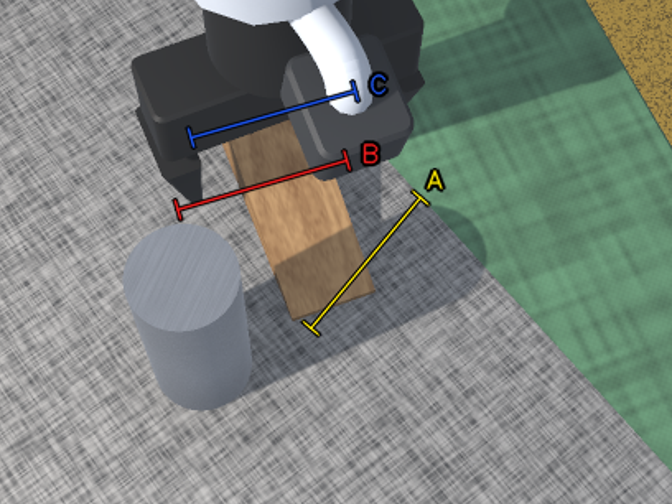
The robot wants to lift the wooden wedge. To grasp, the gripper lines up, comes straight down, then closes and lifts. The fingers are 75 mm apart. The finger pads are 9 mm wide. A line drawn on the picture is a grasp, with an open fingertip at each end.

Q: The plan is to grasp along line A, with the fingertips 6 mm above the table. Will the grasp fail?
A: Yes.
